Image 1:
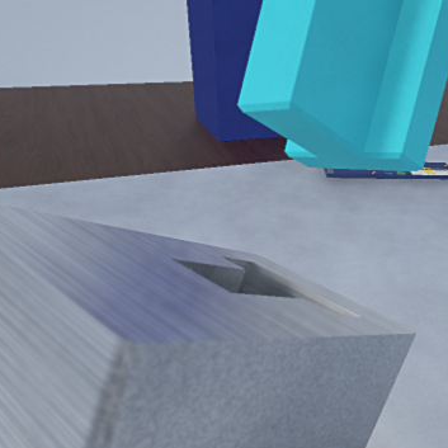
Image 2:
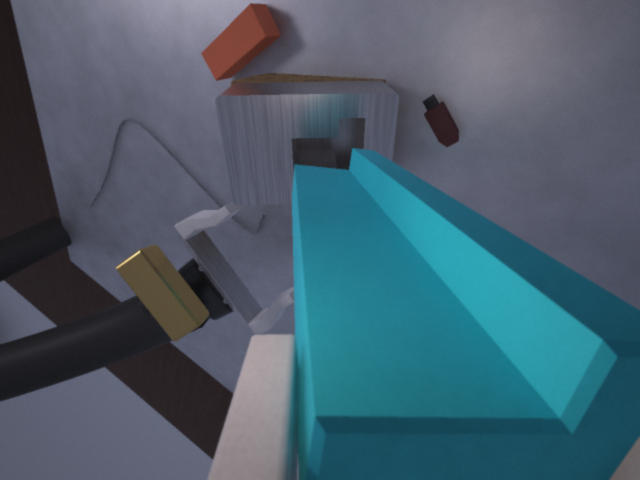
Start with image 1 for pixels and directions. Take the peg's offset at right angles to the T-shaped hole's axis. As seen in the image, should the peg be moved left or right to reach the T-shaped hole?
Left
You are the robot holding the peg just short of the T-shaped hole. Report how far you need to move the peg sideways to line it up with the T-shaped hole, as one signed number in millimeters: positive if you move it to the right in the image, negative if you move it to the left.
-2 mm
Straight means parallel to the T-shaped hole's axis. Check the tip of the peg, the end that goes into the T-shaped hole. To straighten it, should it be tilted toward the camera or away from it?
Away from it
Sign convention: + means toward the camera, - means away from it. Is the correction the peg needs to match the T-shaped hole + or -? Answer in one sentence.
The correction is -.
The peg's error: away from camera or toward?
Toward the camera.
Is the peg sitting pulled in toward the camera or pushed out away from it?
Pulled in toward the camera, 1 mm.
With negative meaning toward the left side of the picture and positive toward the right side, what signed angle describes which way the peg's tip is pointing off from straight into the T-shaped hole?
+6°
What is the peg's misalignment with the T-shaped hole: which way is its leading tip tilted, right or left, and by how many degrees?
Right, 6 degrees
